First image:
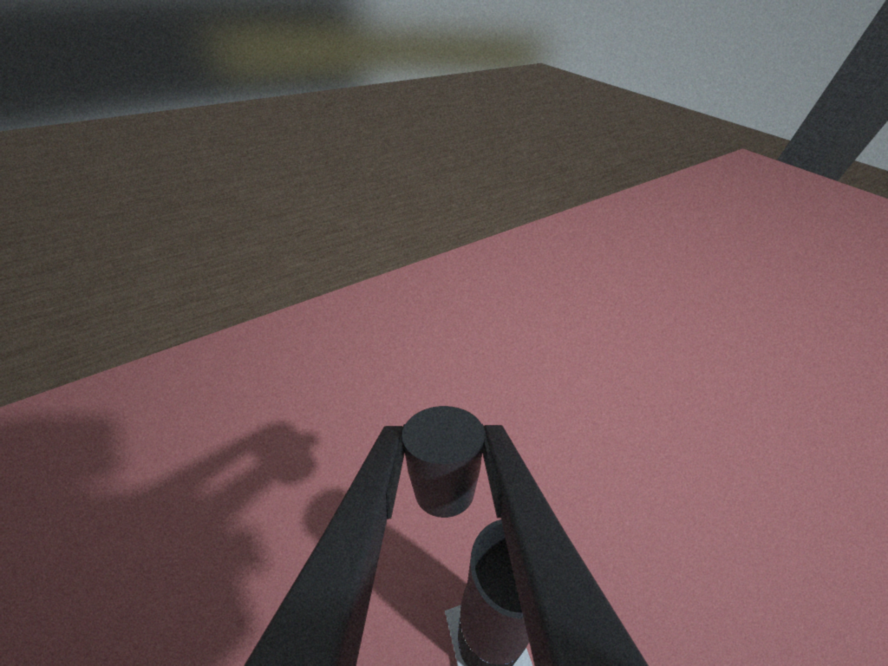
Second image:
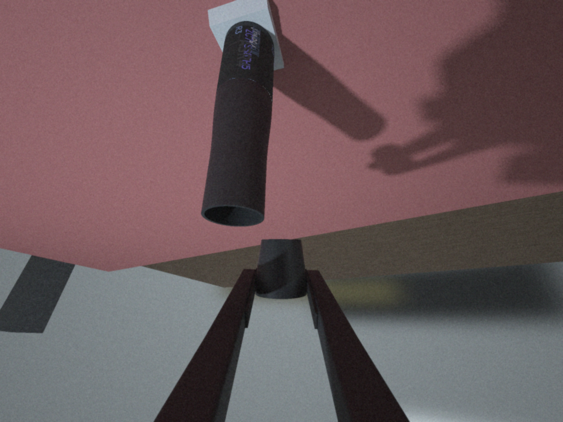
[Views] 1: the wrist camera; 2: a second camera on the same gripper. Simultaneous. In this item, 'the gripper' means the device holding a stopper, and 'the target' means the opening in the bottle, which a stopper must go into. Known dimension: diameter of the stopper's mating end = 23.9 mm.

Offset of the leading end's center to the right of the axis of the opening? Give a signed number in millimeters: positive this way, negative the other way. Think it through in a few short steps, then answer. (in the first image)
Leading end at [444, 490], opening at [514, 564]
Gap along the axis ≈ 4.1 mm
Pushed straight in, it lands at [444, 496]
Its miss has a component of 78.0 px left
Scale that way ≈ 3.1 px/mm
Offset = 78.0 / 3.1 = 25.2 mm
Answer: -25.2

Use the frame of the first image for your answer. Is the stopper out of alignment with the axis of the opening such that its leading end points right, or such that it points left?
right

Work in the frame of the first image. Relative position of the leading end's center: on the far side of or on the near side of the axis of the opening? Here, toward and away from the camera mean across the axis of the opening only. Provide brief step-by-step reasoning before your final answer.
The first image: leading end at [444, 490], opening at [514, 564]
The second image: leading end at [281, 239], opening at [233, 217]
Let g be the gap along the axis, d the offset away from the first image's camera, and s the offset to the right in the first image
s ≈ -25.2 mm
In the first image it looks 9.0 mm out along the axis: 0.33 g + 0.91 d + 0.27 s = 9.0
In the second image it looks 9.4 mm out along the axis: 0.94 g + 0.34 d = 9.4
Solving: g = 4.3 mm, d = 15.8 mm
Answer: far side

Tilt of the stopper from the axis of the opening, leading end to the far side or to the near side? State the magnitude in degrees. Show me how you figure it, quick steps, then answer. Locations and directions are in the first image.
If it were straight, the stopper would be seen about 26° from end-on
It's seen about 39° from end-on
Its rear end leans 39 - 26 = 13° to the far side, so its leading end points to the near side
Answer: near side, 13°
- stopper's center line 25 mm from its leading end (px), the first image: [443, 435]
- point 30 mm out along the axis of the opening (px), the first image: [528, 523]
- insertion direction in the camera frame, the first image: [0.00, 0.76, 0.65]
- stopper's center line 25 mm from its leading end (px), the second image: [281, 290]
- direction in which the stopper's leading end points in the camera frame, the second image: [0.00, -0.99, 0.15]
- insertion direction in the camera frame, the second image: [0.01, -0.93, 0.37]
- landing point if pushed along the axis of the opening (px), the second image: [281, 232]
